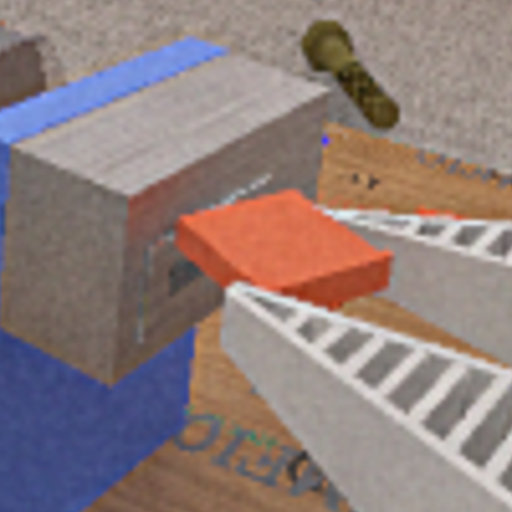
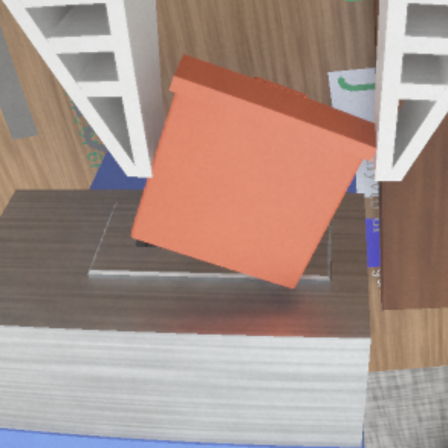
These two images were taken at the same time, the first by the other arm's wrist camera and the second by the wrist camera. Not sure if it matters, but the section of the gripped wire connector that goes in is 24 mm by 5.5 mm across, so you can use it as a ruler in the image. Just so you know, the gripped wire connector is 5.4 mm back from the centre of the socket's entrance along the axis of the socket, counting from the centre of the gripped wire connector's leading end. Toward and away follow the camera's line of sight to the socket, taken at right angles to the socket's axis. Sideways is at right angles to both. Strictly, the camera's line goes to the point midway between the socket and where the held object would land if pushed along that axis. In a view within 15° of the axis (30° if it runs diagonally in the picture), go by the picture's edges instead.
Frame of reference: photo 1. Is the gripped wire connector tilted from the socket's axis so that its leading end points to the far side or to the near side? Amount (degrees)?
19 degrees to the far side
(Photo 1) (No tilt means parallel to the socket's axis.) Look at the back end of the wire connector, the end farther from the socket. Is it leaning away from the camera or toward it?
Toward it
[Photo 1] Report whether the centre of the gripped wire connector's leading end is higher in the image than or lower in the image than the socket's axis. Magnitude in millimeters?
7.4 mm higher
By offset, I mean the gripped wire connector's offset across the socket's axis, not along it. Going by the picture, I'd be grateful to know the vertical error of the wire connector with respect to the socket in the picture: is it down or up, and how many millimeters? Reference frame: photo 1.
Up, 7.4 mm
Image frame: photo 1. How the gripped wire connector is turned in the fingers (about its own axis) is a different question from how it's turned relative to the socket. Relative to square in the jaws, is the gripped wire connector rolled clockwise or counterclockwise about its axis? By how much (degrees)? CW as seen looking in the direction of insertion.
0 degrees
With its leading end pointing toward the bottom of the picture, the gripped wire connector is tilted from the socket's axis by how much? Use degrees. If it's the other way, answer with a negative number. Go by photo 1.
-11
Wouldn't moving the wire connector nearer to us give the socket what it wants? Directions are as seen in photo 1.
No
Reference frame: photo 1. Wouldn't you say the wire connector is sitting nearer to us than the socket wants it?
Yes
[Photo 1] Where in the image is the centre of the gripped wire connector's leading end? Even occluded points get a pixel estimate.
[235, 217]
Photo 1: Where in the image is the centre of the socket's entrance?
[211, 254]
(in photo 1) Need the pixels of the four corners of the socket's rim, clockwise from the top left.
[170, 267], [251, 215], [248, 244], [167, 298]
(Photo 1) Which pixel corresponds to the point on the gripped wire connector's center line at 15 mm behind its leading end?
[287, 258]
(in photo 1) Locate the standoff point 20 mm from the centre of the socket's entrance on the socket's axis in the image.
[307, 297]
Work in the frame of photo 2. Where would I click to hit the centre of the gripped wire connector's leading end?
[215, 252]
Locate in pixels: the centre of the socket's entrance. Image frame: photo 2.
[213, 236]
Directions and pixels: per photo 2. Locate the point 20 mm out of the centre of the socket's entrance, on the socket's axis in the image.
[203, 123]
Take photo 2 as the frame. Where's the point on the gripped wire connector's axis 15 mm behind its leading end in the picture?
[249, 169]
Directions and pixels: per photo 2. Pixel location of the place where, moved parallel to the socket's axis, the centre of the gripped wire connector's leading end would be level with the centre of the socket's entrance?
[218, 280]
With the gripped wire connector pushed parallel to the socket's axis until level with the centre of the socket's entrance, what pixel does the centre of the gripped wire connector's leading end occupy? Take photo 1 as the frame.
[210, 206]
